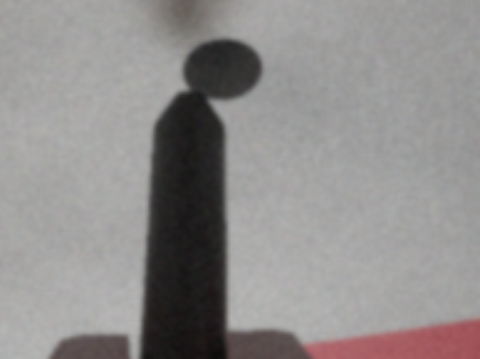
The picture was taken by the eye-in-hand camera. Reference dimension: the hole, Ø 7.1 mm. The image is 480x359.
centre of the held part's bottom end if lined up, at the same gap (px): [225, 103]
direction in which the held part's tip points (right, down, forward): [0.06, -0.60, 0.80]
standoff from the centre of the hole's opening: 4 mm

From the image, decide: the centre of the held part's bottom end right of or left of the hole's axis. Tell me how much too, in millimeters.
left, 3 mm

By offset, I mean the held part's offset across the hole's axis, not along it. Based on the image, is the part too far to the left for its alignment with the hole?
Yes
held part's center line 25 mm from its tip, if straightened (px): [201, 347]
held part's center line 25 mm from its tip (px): [183, 347]
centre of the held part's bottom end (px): [189, 103]
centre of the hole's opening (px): [222, 70]
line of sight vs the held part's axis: 42°

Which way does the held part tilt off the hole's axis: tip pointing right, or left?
right
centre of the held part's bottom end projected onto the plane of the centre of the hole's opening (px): [188, 70]
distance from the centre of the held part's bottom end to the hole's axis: 3 mm
